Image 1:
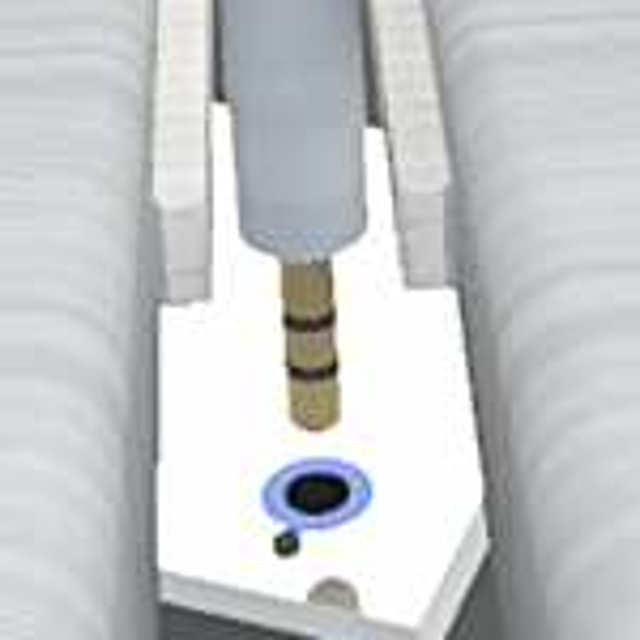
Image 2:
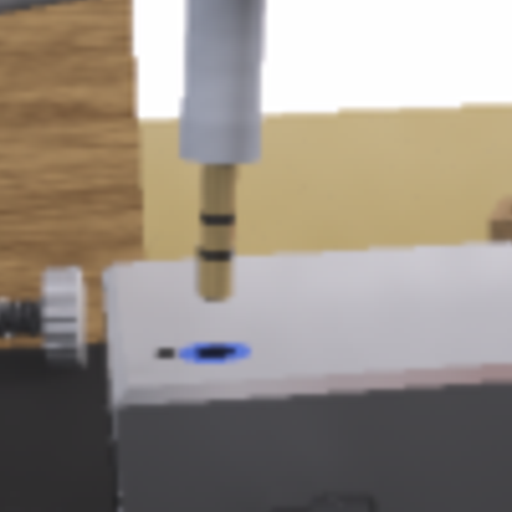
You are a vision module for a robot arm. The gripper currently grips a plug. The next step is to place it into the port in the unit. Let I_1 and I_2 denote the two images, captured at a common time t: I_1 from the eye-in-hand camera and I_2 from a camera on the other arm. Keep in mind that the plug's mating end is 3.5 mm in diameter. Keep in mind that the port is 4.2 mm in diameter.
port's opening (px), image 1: (317, 493)
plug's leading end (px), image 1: (315, 423)
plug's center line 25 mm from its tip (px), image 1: (292, 59)
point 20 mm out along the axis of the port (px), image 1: (291, 228)
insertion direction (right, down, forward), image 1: [0.08, 0.87, 0.49]
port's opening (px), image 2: (215, 352)
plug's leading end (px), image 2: (214, 299)
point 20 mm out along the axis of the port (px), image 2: (207, 151)
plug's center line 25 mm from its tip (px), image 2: (224, 42)
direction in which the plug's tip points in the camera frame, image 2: [-0.07, 0.97, 0.22]
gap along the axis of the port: 5.5 mm
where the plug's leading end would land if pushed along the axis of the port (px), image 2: (216, 353)
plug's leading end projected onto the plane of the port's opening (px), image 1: (322, 493)
